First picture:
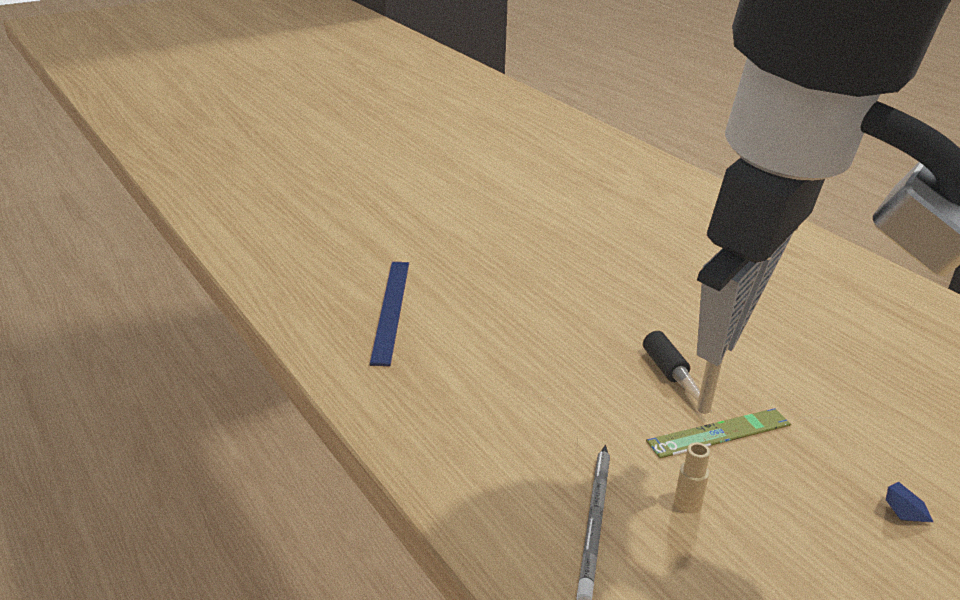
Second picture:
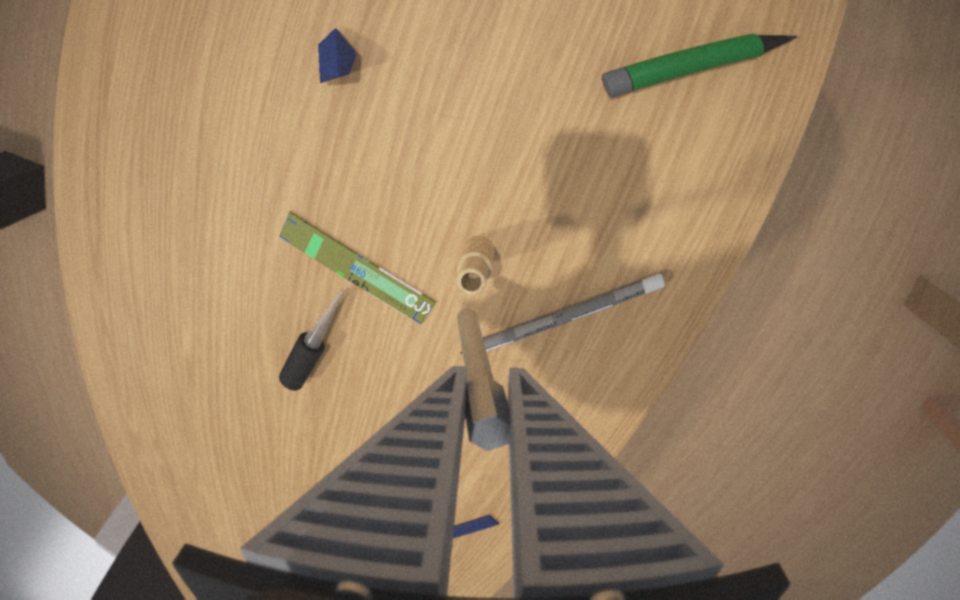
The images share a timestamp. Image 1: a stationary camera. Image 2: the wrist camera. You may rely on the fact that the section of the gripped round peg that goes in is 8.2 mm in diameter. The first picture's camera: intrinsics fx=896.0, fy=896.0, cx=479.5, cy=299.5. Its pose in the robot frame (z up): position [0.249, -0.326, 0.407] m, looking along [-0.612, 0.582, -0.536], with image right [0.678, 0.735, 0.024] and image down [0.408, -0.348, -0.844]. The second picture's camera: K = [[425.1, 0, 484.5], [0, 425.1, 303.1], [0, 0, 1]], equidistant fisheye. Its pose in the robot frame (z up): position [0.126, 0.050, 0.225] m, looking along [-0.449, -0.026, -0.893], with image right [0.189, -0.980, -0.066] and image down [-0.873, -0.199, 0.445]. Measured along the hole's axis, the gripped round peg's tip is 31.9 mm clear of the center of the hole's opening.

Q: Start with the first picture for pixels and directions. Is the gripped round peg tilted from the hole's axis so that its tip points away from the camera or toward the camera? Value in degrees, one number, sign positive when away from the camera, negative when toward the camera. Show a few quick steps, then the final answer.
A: If it were straight, the gripped round peg would be seen about 52° from end-on
It's seen about 41° from end-on
Its rear end leans 52 - 41 = 11° toward the camera, so its tip points away from the camera
Answer: 11
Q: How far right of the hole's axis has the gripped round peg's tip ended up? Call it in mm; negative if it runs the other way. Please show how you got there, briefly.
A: Tip at (703, 408), hole at (698, 449)
Gap along the axis ≈ 31.9 mm
Pushed straight in, it lands at (695, 449)
Its miss has a component of 3.4 px left
Scale that way ≈ 1.72 px/mm
Offset = 3.4 / 1.72 = 2.0 mm
Answer: -2.0
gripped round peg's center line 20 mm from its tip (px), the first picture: (708, 385)
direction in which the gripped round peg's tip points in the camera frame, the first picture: [0.03, 0.72, 0.69]
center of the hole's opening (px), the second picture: (471, 282)
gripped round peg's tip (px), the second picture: (466, 317)
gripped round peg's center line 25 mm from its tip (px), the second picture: (473, 346)
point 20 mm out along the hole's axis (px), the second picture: (466, 300)
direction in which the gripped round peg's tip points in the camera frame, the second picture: [-0.12, -0.37, 0.92]
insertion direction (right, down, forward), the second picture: [0.07, -0.44, 0.89]
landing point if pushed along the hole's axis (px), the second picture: (474, 285)
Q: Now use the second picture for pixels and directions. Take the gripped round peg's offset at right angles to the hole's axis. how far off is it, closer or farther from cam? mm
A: farther, 1.4 mm
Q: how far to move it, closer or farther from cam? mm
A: closer, 1.4 mm
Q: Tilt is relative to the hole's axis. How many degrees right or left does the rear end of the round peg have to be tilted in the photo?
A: 10° left.
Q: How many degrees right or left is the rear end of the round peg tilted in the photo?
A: 10° right.
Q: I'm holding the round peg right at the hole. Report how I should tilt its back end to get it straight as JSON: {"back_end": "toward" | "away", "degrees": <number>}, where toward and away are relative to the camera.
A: {"back_end": "away", "degrees": 7}
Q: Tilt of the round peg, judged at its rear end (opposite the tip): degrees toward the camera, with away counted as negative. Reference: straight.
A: 7°
